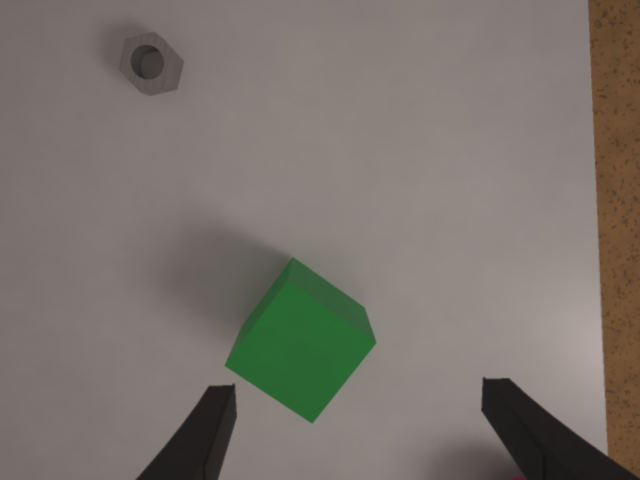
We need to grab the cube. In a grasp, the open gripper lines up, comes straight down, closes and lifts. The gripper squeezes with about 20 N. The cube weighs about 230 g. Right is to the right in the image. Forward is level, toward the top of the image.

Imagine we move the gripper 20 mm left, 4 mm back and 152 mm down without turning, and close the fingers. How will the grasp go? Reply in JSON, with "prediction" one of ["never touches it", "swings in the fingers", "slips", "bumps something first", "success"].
{"prediction": "slips"}

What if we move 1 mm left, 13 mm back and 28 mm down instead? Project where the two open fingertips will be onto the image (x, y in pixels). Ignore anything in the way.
[249, 391] and [443, 386]

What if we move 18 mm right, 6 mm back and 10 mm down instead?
[308, 399] and [532, 394]

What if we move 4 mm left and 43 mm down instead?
[245, 335] and [425, 331]

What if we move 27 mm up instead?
[212, 472] and [531, 464]

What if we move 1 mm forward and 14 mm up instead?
[225, 428] and [504, 421]

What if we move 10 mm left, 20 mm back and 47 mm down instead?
[234, 381] and [405, 377]

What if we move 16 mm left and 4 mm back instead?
[173, 416] and [418, 409]
